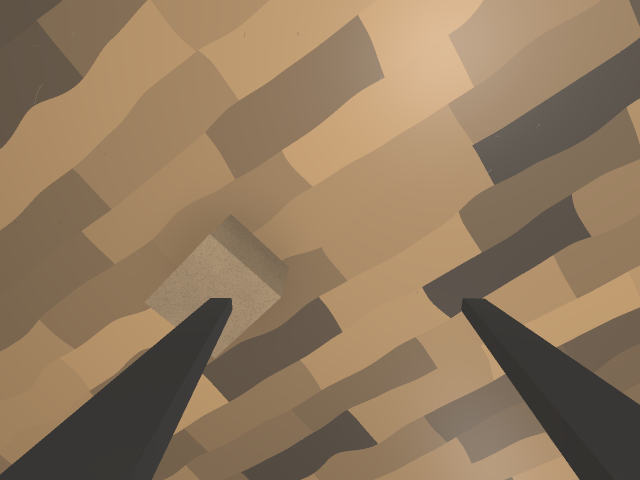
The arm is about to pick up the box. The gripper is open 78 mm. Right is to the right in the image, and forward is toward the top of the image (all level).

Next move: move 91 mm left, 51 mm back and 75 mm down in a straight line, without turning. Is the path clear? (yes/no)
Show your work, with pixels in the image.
Path of the gripper's tip: [346, 303] to [182, 318]
Height above the table: 128 mm to 53 mm
Nothing is in the way.
Answer: yes
